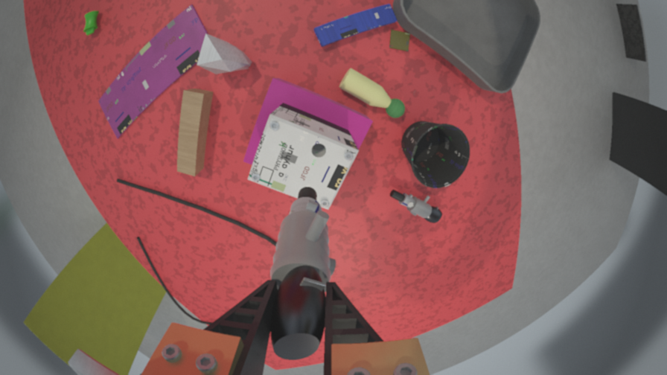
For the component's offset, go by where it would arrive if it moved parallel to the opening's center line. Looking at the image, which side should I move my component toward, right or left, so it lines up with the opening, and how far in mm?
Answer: Right, 5.5 mm

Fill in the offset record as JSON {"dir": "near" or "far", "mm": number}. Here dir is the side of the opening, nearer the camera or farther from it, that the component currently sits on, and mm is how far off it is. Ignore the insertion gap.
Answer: {"dir": "far", "mm": 9.7}

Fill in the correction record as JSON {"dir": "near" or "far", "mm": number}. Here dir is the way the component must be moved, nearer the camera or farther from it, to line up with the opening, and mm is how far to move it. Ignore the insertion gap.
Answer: {"dir": "near", "mm": 9.7}

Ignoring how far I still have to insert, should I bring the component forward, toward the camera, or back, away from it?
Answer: I should bring it forward.
